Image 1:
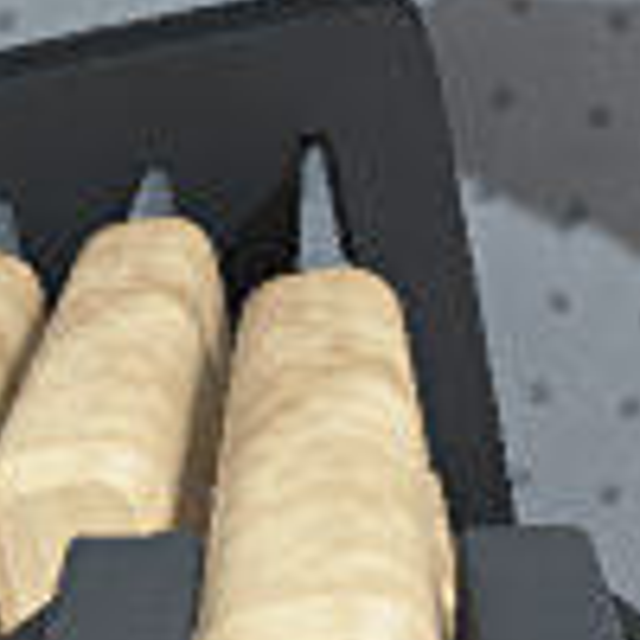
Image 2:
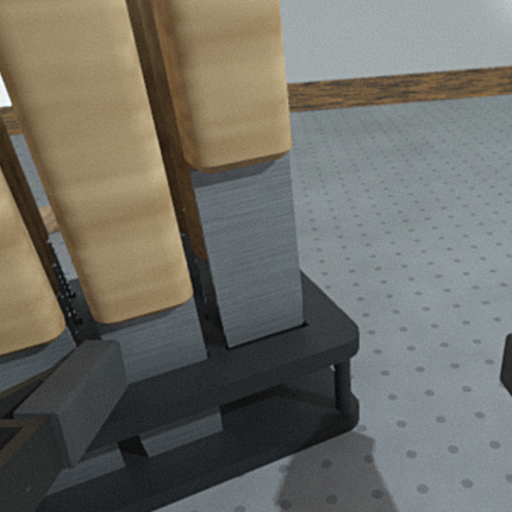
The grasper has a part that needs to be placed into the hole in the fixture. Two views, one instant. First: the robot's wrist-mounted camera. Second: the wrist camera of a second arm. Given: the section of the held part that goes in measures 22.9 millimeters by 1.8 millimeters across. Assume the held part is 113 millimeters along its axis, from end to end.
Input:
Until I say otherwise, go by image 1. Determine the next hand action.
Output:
It's lined up and straight, so guide it straight in.

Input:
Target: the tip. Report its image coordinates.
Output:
(334,244)

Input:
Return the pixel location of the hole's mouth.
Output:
(334,242)

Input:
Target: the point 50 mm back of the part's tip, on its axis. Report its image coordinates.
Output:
(335,402)

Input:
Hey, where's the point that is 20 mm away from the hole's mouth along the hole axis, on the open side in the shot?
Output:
(335,294)

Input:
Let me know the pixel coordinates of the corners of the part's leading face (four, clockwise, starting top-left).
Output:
(310,148), (318,147), (356,337), (348,339)

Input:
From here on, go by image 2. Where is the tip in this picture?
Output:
(266,334)

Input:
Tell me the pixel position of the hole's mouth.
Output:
(266,335)

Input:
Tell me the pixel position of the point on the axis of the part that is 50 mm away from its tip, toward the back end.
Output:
(238,148)

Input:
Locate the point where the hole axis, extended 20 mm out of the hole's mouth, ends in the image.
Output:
(257,271)

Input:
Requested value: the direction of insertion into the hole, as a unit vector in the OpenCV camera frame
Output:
[0.05, 0.79, 0.61]

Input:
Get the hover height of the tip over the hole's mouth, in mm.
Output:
0.2 mm

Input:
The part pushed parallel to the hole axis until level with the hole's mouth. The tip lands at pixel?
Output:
(266,335)

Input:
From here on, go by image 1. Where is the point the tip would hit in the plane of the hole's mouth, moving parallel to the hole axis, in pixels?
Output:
(334,244)

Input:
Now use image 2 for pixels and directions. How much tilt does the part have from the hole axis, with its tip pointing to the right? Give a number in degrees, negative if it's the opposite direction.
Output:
0

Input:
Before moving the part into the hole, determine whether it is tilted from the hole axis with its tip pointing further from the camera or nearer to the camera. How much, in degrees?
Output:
0°

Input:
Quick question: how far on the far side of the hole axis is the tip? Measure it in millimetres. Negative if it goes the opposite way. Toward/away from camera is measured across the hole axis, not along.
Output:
0.0
